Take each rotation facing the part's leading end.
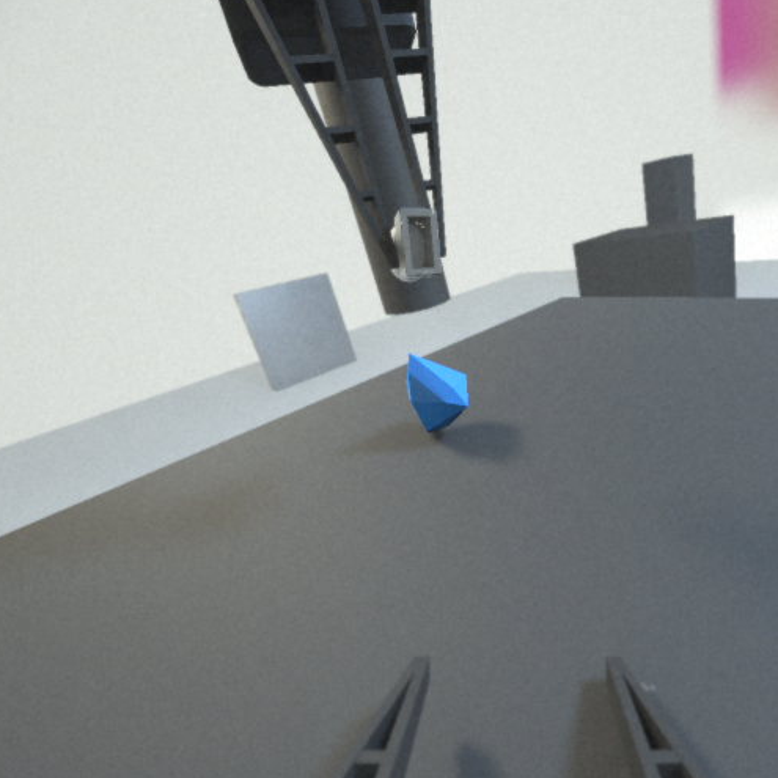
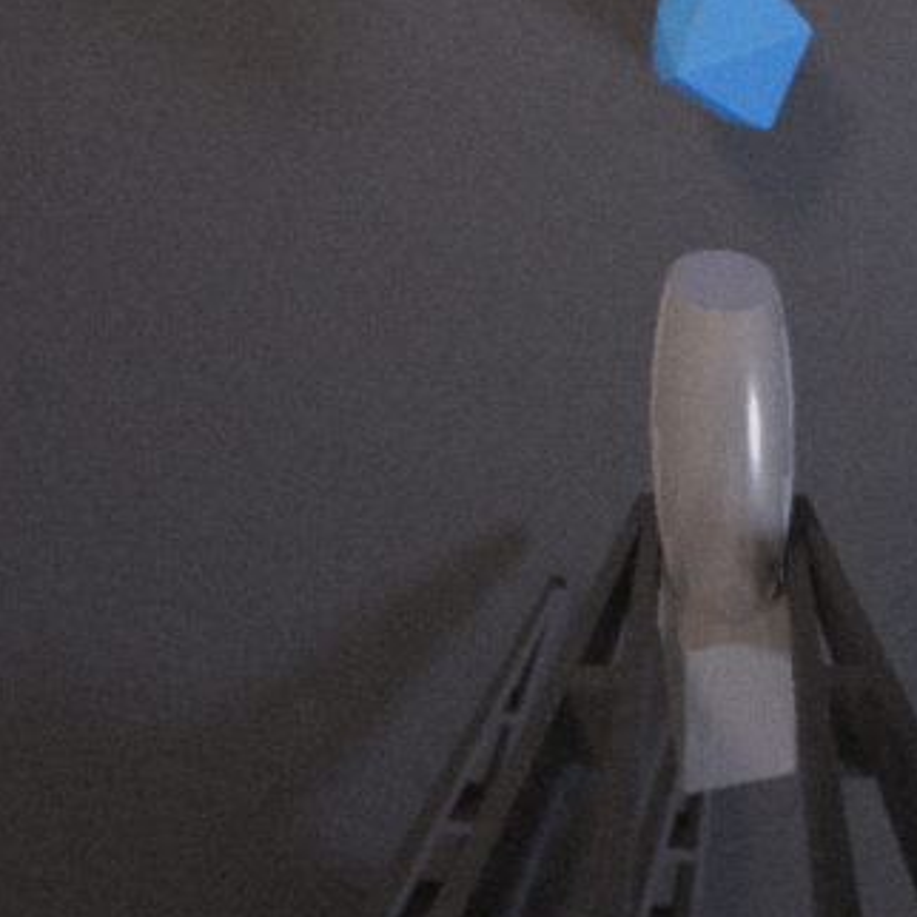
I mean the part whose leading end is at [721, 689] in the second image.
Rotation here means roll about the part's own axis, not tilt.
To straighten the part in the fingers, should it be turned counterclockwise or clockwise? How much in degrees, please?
11° counterclockwise
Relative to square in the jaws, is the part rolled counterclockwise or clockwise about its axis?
Clockwise
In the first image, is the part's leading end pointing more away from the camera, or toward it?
Toward
